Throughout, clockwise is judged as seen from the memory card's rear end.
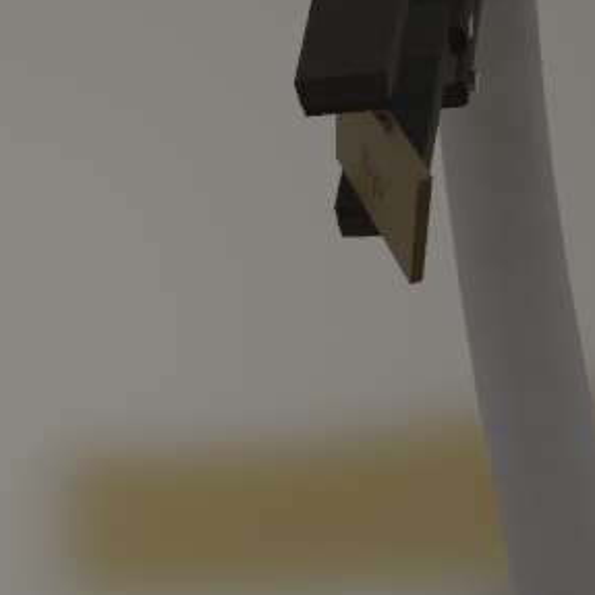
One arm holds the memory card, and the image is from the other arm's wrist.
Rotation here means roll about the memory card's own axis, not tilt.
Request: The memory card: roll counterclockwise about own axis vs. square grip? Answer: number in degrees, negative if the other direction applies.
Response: 10
